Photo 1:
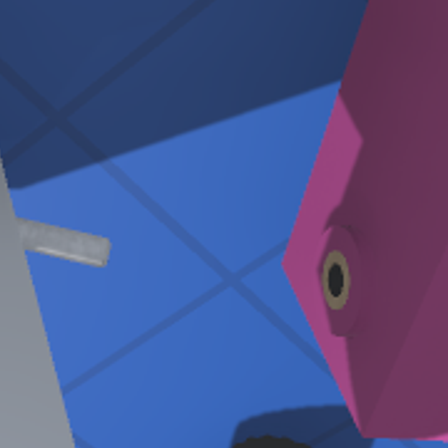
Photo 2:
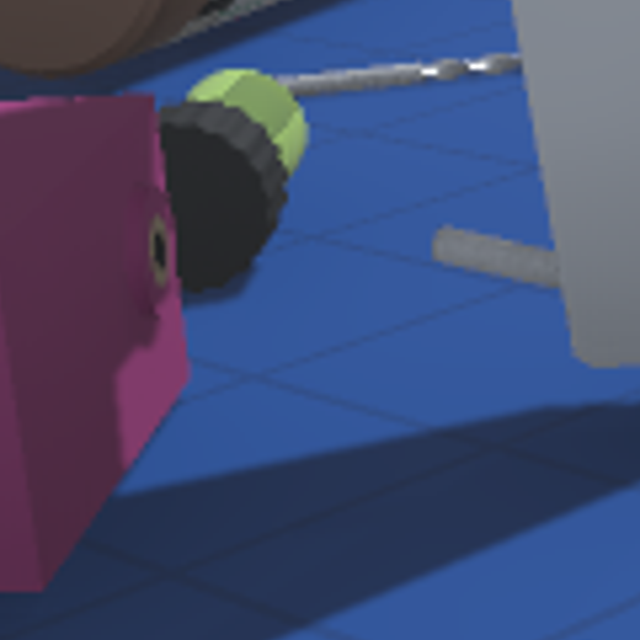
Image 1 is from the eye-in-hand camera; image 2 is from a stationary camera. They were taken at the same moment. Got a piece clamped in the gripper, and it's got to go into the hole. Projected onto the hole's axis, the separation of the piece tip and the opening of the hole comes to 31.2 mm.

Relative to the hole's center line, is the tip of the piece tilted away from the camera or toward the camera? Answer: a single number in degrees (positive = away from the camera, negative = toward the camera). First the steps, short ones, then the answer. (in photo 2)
If it were straight, the piece would be seen about 81° from end-on
It's seen about 85° from end-on
Its back end leans 85 - 81 = 4° away from the camera, so its tip points toward the camera
=> -4

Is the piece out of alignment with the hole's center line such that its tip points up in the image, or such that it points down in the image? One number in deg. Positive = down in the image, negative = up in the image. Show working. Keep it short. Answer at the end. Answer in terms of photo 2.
Tip at (434, 242)
10 mm back along its center line: (522, 262)
If it were straight, that would be at (524, 237)
The difference has a component of 24.8 px down in the image
At about 9.12 px/mm, that's 24.8 / 9.12 = 2.7 mm
Its back end leans asin(2.7 / 10) = 16° that way, so its tip points up in the image
=> -16

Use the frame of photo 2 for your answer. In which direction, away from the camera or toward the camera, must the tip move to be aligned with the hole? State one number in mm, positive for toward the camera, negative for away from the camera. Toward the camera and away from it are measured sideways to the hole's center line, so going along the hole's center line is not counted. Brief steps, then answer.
Photo 2: tip at (434, 242), hole at (159, 250)
Photo 1: tip at (108, 254), hole at (335, 280)
Let g be the gap along the axis, d the offset away from photo 2's camera, and s the offset downward in photo 2
s ≈ 0.7 mm
In photo 2 it looks 29.7 mm out along the axis: 0.97 g + 0.25 d = 29.7
In photo 1 it looks -1.7 mm across the axis (down is positive): 0.58 d - 0.82 s = -1.7
Solving: g = 31.1 mm, d = -1.9 mm
=> -1.9

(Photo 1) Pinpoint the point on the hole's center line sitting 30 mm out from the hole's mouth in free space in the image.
(115, 267)

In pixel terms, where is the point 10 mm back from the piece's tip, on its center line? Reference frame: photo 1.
(34, 236)

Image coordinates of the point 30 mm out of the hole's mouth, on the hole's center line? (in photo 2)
(425, 236)

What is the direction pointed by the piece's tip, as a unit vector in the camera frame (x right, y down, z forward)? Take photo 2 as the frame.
[-0.98, -0.22, -0.01]

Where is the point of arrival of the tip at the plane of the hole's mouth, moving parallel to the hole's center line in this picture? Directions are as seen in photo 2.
(155, 256)

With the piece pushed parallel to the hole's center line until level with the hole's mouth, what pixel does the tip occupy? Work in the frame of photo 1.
(340, 267)

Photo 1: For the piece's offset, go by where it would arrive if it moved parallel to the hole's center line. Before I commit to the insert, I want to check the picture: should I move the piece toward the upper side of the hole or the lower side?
Move it toward the lower side in the picture.

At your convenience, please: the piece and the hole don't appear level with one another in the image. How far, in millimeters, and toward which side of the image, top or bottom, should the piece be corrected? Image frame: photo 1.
Toward the bottom, 1.7 mm

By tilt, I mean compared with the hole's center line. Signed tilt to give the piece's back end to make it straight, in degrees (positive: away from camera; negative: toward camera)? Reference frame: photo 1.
-13°

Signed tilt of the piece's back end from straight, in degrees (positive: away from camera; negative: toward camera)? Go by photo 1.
+13°

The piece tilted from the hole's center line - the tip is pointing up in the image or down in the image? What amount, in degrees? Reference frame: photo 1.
down, 10°

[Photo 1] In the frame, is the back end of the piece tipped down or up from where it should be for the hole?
up
